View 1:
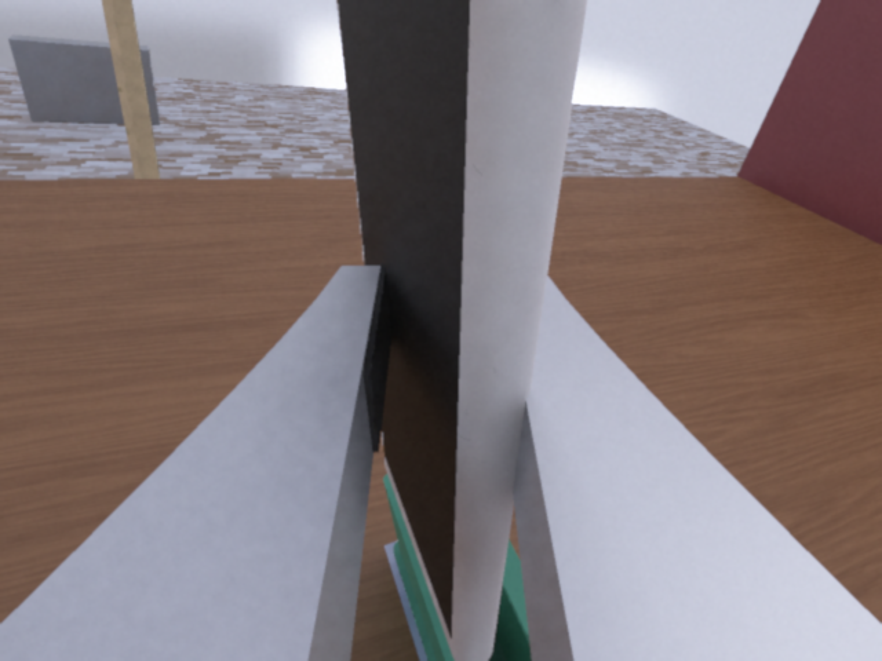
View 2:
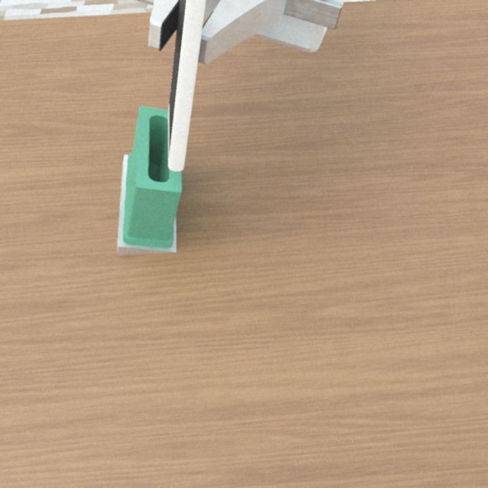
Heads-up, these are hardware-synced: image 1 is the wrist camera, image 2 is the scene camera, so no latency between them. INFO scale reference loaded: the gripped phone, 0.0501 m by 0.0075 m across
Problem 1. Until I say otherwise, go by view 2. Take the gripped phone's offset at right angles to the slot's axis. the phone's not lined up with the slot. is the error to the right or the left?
to the right

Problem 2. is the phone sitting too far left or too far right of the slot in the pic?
too far right

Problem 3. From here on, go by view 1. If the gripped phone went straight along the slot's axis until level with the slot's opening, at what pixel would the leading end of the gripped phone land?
[435, 567]

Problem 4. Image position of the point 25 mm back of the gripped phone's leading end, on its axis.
[429, 469]

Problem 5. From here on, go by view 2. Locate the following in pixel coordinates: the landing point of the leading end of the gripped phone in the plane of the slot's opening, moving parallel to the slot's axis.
[172, 154]

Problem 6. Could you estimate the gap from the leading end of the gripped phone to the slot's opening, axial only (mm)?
10.8

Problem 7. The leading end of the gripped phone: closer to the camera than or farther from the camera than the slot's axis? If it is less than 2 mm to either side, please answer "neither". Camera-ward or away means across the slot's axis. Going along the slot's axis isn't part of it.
Closer

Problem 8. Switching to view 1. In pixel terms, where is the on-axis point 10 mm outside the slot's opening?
[469, 551]

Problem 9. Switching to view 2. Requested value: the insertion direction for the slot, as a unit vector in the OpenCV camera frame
[-0.23, 0.67, 0.71]

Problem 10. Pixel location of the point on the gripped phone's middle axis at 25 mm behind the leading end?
[180, 98]

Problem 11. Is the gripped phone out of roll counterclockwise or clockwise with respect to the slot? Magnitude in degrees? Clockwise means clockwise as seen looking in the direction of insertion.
0°

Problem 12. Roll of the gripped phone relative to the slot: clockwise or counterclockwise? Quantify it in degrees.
0°

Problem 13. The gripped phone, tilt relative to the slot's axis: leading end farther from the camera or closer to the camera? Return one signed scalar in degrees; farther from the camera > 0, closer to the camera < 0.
0

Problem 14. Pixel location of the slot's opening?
[159, 146]

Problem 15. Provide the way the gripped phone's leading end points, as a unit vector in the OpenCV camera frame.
[-0.16, 0.68, 0.72]

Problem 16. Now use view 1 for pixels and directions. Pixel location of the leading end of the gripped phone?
[431, 542]

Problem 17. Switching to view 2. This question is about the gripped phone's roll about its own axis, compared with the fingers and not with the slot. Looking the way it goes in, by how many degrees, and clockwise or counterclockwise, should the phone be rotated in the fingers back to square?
It should be rotated 21° clockwise back to square.

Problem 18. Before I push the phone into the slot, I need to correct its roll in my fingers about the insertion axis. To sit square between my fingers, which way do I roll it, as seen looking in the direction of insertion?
Clockwise

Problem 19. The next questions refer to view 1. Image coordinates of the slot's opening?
[470, 573]

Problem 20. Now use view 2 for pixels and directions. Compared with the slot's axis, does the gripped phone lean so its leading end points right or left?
Right

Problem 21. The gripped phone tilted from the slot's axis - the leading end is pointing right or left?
Right

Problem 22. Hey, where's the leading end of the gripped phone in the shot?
[175, 138]

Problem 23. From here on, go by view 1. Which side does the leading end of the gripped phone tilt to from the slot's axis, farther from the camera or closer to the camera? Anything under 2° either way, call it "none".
none

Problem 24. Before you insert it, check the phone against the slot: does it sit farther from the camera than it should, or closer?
Farther
